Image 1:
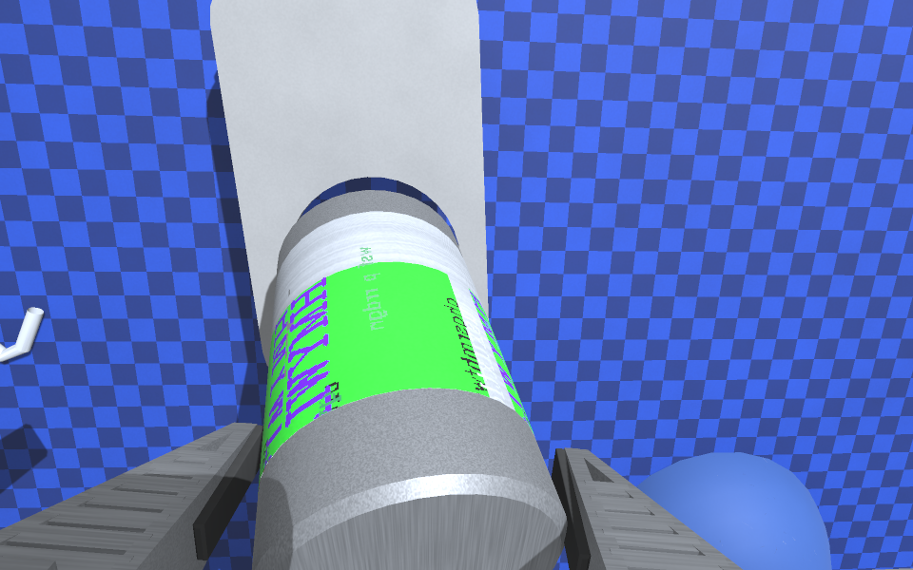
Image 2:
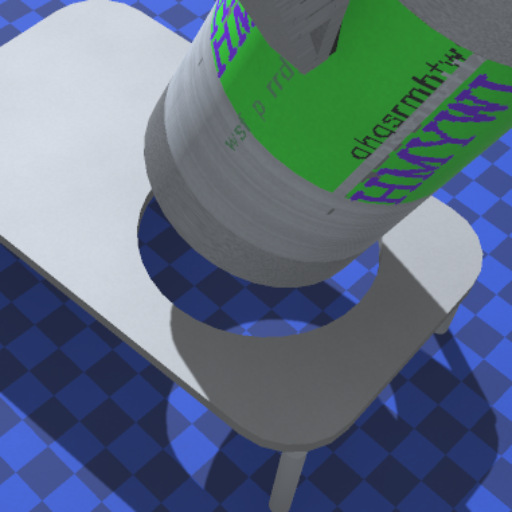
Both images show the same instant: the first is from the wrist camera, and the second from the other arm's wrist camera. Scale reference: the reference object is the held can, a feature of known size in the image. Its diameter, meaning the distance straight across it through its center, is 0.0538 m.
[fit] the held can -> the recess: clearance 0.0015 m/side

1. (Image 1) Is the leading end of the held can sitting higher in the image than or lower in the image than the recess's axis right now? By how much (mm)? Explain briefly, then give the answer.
Leading end at [371, 267], recess at [375, 263]
Gap along the axis ≈ 16.2 mm
Pushed straight in, it lands at [375, 255]
Its miss has a component of 8.1 px toward the top of the picture
Scale that way ≈ 2.94 px/mm
Offset = 8.1 / 2.94 = 2.8 mm
So: 2.8 mm higher

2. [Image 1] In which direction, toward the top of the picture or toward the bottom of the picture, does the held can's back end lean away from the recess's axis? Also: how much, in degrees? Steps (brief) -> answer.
Leading end at [371, 267]
50 mm back along its center line: [390, 390]
If it were straight, that would be at [351, 325]
The difference has a component of 71.9 px toward the bottom of the picture
At about 4.15 px/mm, that's 71.9 / 4.15 = 17.3 mm
Its back end leans asin(17.3 / 50) = 20° that way, so its leading end points toward the top of the picture
So: 20 degrees down

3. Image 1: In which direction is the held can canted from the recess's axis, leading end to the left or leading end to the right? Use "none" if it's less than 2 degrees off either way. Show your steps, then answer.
Leading end at [371, 267]
50 mm back along its center line: [390, 390]
If it were straight, that would be at [351, 325]
The difference has a component of 33.7 px to the right
At about 4.54 px/mm, that's 33.7 / 4.54 = 7.4 mm
Its back end leans asin(7.4 / 50) = 9° that way, so its leading end points to the left
So: Left
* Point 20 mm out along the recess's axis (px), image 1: [370, 279]
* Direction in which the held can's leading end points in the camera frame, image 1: [-0.21, -0.59, 0.78]
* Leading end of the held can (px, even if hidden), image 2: [257, 178]
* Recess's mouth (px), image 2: [260, 232]
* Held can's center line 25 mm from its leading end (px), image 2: [313, 113]
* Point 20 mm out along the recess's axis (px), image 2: [268, 174]
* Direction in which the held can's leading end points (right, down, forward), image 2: [-0.40, 0.38, 0.84]
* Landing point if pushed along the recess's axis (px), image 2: [251, 225]
